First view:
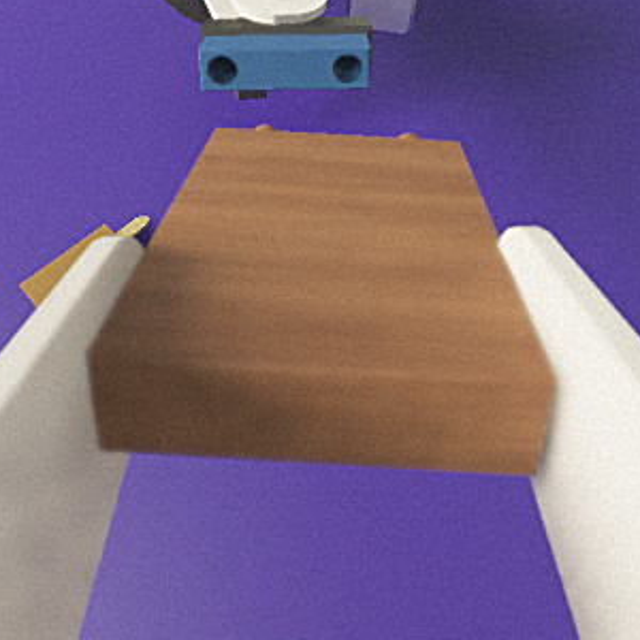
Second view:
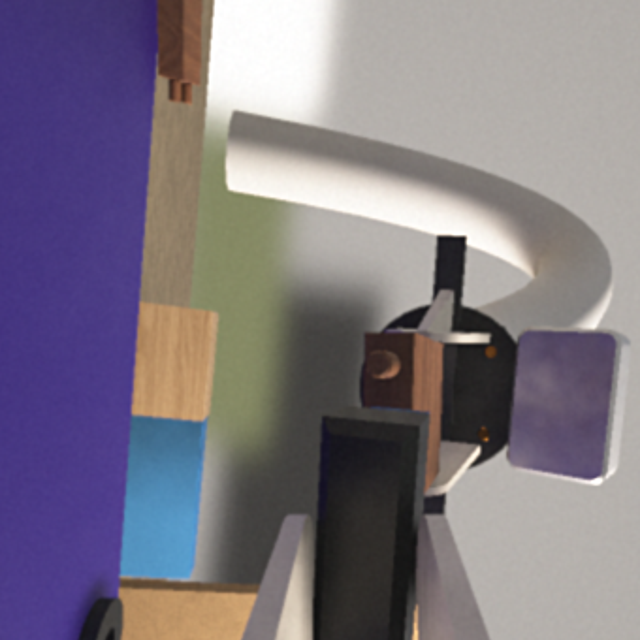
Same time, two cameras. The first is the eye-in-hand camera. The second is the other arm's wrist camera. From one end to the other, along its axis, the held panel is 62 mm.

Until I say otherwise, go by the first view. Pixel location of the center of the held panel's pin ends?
(337, 142)
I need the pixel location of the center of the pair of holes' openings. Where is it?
(285, 69)
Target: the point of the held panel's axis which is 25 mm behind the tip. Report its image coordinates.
(332, 209)
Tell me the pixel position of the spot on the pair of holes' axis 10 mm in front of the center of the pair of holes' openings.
(282, 85)
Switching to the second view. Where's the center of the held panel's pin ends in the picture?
(376, 428)
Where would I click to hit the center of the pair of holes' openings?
(394, 513)
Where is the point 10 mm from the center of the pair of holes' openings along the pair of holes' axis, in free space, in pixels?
(404, 496)
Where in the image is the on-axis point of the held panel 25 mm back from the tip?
(400, 418)
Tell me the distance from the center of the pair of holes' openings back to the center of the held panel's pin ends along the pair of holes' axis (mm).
19.1
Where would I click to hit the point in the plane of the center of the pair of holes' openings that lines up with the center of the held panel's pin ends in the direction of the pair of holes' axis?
(351, 448)
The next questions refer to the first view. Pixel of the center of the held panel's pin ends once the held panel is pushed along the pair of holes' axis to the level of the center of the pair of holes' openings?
(334, 105)
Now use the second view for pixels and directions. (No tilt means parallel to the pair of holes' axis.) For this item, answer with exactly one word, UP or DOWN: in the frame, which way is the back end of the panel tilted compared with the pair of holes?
DOWN
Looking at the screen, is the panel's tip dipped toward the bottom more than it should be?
No
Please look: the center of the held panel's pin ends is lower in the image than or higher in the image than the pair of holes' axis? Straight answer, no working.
Higher
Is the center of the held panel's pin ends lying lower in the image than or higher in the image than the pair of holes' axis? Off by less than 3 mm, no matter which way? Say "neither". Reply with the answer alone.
Higher
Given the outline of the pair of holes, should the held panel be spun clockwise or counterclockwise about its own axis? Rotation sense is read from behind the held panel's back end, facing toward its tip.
Counterclockwise
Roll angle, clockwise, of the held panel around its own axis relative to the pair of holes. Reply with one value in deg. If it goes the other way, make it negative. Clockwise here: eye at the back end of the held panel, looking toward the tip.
3
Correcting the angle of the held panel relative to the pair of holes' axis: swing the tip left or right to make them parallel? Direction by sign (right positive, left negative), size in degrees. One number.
1
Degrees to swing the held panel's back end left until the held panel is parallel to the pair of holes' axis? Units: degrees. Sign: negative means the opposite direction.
1
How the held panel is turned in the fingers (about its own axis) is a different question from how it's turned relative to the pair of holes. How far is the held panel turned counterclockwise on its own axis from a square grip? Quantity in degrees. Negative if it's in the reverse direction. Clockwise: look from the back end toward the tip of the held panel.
-3
